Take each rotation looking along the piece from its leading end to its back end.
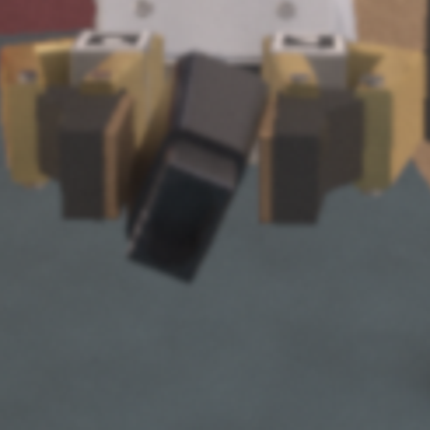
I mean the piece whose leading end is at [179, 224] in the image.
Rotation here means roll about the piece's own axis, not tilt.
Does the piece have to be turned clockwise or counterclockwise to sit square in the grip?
Counterclockwise
